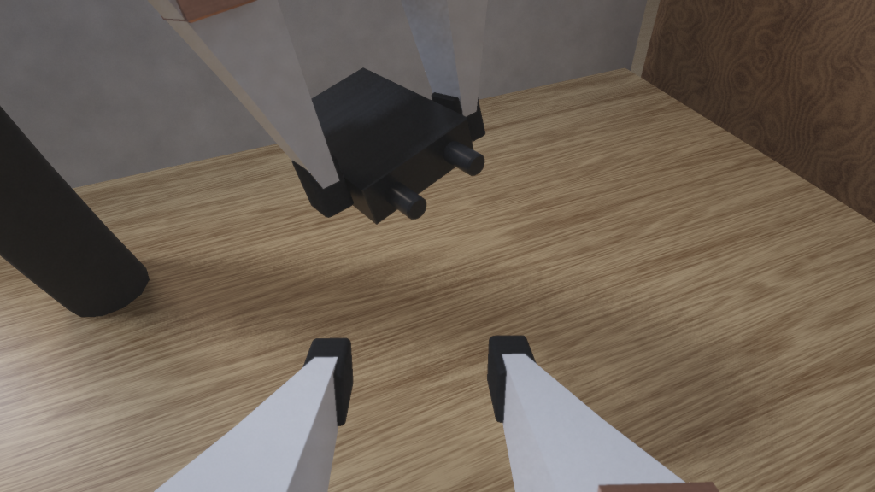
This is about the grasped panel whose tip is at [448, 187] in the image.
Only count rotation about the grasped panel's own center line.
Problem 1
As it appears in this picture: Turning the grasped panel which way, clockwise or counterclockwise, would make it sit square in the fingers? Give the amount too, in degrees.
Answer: clockwise, 6 deg
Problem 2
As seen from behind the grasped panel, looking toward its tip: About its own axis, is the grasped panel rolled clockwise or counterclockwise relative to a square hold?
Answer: clockwise
